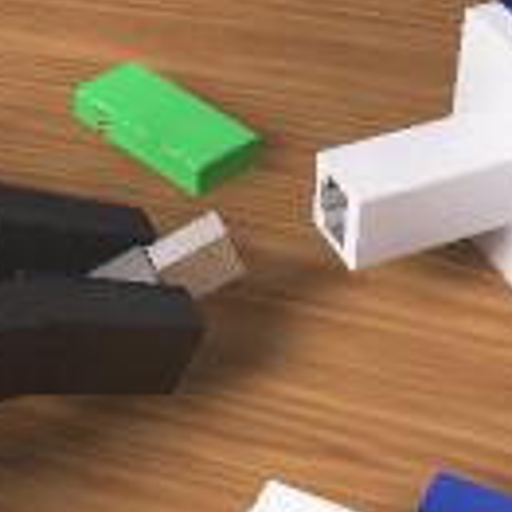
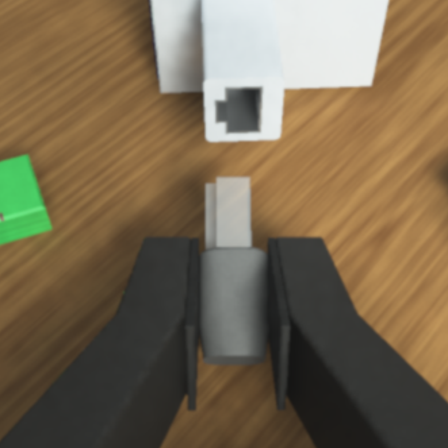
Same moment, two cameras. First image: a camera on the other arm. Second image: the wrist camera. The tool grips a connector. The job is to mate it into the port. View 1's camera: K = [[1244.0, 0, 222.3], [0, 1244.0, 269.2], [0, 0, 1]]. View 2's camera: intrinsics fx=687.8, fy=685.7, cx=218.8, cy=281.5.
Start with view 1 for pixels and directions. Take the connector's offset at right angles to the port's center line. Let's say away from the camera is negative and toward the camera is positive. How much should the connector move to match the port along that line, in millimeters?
+4.3 mm

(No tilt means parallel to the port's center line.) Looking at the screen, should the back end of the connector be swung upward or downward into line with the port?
upward

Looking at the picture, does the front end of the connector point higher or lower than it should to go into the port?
higher

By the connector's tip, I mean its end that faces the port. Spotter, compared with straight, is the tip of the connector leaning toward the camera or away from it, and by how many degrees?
Toward the camera, 15°

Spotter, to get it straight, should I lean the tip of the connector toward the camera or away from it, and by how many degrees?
Away from the camera, 15°
